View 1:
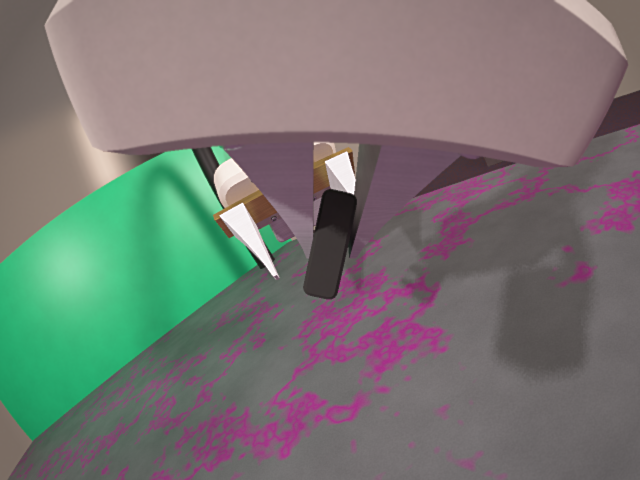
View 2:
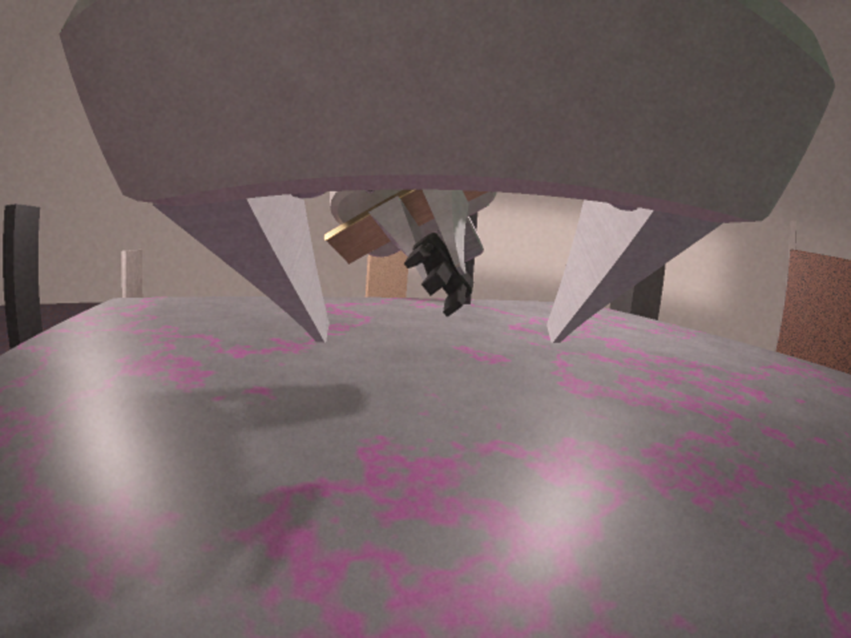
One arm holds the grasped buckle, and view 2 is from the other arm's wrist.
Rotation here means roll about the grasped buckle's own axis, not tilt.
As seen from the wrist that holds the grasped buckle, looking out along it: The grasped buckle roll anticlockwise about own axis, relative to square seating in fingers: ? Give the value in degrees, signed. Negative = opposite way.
-11

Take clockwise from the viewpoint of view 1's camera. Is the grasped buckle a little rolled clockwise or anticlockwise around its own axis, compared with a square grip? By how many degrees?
11° clockwise

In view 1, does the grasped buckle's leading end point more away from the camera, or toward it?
Away
